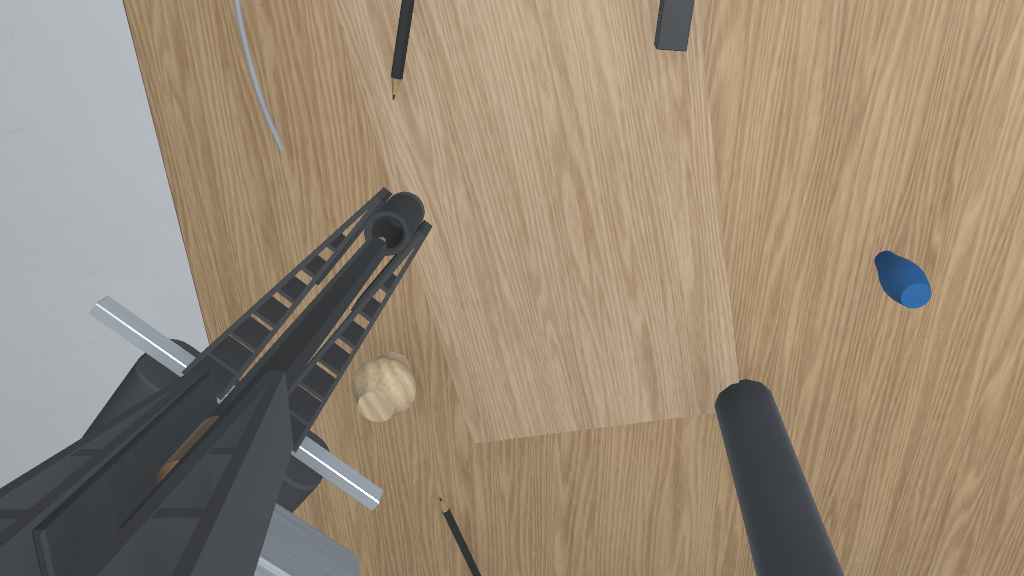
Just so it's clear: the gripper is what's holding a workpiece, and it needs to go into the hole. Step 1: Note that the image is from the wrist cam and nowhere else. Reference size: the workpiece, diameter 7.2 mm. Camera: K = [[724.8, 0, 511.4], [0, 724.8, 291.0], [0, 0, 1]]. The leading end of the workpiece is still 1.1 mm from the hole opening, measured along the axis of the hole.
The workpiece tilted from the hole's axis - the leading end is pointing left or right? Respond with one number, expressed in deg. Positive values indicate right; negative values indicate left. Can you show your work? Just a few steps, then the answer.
Leading end at (383, 237)
50 mm back along its center line: (348, 281)
If it were straight, that would be at (348, 282)
The difference has a component of 0.4 px right
At about 3.97 px/mm, that's 0.4 / 3.97 = 0.1 mm
Its tail end leans asin(0.1 / 50) = 0° that way
So: 0

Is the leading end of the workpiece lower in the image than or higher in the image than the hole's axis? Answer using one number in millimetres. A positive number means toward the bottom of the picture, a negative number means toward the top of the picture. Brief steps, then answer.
Leading end at (383, 237), hole at (386, 233)
Gap along the axis ≈ 1.1 mm
Pushed straight in, it lands at (384, 237)
Its miss has a component of 3.5 px toward the bottom of the picture
Scale that way ≈ 3.08 px/mm
Offset = 3.5 / 3.08 = 1.1 mm
So: +1.1

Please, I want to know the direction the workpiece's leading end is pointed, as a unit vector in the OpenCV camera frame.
[0.01, -0.29, 0.96]

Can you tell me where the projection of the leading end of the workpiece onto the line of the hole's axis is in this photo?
(386, 234)

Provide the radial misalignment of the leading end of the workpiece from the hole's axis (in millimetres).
1.4
